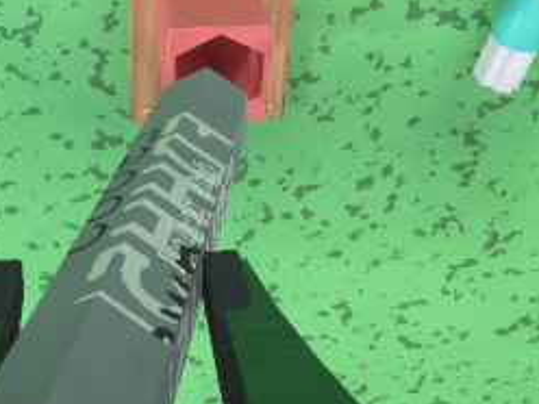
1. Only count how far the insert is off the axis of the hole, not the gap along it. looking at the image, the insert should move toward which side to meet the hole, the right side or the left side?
the right side
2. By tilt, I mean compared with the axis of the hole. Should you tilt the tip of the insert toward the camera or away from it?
toward
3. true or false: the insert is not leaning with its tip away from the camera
false
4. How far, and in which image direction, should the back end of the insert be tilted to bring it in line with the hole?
12° to the right
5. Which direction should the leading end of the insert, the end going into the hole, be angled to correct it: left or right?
left
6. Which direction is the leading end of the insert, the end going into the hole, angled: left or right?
right
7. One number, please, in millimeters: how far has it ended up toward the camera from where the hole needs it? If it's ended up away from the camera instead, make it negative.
+1 mm
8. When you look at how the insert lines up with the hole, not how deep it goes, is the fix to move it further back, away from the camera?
Yes
